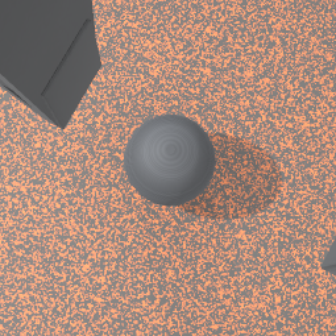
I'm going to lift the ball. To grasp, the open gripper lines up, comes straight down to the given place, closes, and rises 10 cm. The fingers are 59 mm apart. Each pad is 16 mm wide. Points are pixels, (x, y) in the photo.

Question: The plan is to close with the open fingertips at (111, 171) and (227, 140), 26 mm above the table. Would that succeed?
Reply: Yes
